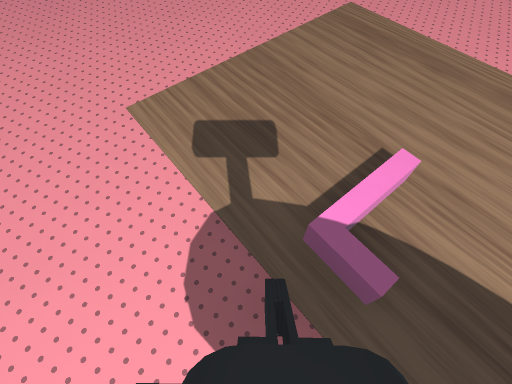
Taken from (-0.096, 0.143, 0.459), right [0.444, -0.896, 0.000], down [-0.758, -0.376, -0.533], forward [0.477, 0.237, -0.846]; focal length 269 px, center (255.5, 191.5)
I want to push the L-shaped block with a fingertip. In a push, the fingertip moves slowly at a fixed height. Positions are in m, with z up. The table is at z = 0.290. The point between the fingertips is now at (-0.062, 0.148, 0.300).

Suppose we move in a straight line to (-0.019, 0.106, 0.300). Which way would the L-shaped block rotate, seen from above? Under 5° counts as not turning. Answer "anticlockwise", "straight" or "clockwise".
anticlockwise
